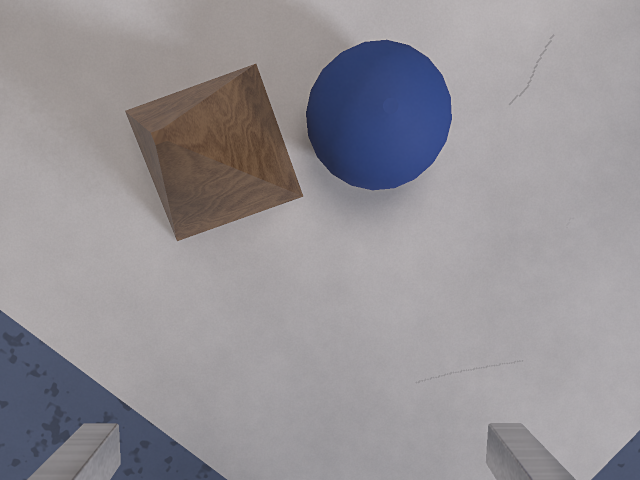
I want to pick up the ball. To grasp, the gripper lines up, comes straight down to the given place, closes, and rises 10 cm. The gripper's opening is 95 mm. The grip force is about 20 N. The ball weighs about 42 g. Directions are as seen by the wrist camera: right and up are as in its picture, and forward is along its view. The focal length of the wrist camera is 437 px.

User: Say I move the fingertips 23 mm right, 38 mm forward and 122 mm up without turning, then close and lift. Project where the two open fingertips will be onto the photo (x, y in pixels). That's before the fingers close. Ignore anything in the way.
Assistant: [238, 37] and [511, 43]

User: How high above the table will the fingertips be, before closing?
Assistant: 28 mm

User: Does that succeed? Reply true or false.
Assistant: false
